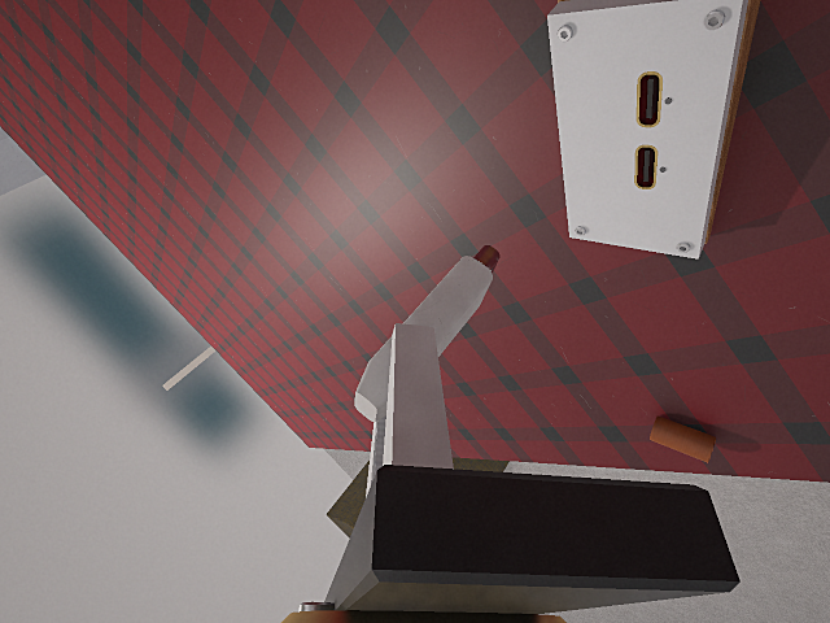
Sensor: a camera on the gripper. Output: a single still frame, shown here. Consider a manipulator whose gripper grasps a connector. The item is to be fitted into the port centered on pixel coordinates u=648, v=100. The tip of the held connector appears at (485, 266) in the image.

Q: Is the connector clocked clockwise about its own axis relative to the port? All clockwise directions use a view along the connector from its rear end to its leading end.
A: yes
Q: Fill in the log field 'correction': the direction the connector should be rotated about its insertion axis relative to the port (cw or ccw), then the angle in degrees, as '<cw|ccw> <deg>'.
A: ccw 27
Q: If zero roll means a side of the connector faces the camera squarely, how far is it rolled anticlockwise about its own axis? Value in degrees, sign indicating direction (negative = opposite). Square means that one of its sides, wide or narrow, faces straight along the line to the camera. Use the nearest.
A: +10
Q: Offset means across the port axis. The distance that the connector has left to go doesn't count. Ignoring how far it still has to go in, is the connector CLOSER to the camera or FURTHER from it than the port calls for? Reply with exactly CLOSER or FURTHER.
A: FURTHER
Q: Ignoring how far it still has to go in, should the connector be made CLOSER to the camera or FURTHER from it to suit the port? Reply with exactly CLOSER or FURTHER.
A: CLOSER
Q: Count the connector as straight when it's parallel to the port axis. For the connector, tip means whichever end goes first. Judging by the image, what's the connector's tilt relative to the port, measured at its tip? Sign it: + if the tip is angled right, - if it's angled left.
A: 5°
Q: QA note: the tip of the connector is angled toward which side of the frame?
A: Right
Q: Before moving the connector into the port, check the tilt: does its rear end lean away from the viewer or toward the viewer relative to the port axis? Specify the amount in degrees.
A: toward, 3°
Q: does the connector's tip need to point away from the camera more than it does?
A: no
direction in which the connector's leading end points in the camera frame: [0.60, -0.65, 0.47]
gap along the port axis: 79 mm
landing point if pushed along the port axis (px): (597, 100)
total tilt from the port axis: 6°
